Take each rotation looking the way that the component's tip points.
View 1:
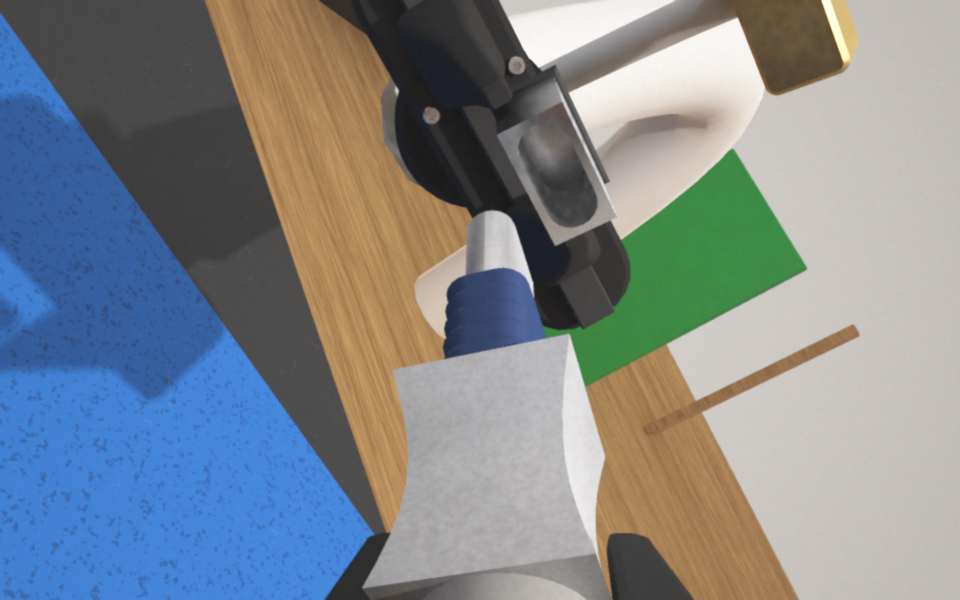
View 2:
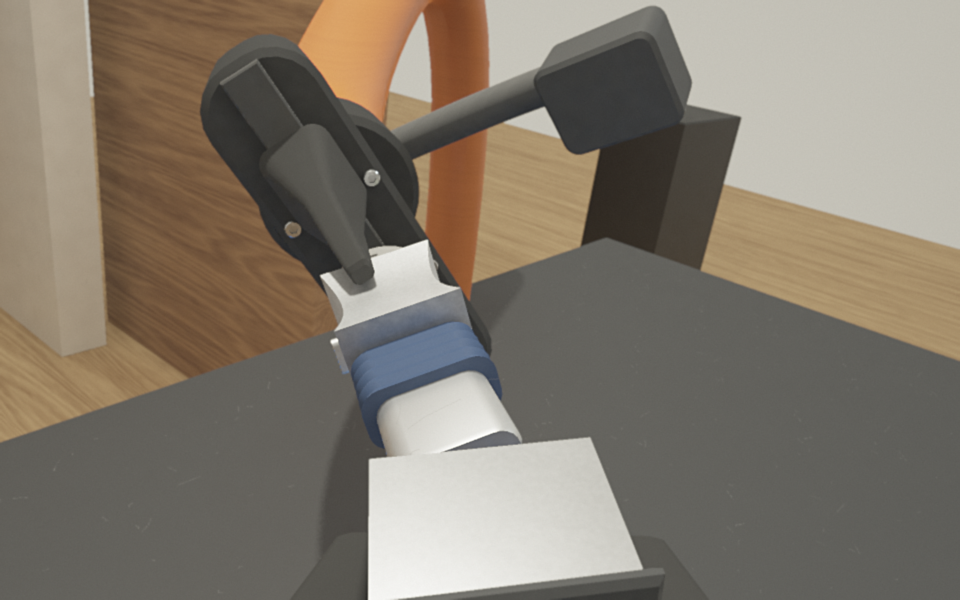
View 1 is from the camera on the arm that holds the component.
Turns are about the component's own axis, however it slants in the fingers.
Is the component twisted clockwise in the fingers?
No
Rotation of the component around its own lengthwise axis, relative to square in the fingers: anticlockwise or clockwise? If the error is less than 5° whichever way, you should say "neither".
Anticlockwise
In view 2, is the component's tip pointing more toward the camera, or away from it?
Toward
